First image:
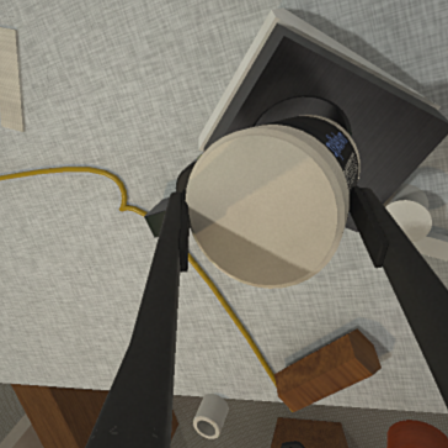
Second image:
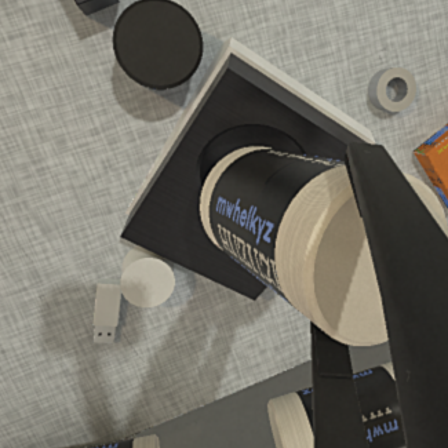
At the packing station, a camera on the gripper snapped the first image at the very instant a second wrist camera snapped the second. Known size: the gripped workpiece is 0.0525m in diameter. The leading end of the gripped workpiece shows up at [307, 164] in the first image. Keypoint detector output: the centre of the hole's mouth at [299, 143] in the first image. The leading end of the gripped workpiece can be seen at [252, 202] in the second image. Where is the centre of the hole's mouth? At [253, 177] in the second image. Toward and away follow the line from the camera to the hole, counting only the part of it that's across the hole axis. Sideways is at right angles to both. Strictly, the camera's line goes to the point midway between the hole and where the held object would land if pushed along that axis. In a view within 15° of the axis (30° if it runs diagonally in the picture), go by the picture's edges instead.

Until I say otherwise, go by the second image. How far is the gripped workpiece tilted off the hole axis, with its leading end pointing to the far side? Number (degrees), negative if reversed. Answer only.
23
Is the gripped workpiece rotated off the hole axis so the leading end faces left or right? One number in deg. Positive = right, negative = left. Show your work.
Leading end at [252, 202]
50 mm back along its center line: [305, 226]
If it were straight, that would be at [249, 274]
The difference has a component of 53.1 px right
At about 2.64 px/mm, that's 53.1 / 2.64 = 20.1 mm
Its back end leans asin(20.1 / 50) = 24° that way, so its leading end points left
=> -24
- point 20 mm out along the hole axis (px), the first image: [306, 162]
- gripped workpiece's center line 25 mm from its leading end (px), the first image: [299, 172]
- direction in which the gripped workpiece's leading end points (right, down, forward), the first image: [0.38, -0.14, 0.91]
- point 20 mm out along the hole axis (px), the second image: [252, 199]
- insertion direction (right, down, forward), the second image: [-0.01, -0.54, 0.84]
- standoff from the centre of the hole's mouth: 22.5 mm
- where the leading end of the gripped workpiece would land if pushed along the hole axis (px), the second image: [253, 177]
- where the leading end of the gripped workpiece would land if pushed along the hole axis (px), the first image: [299, 142]
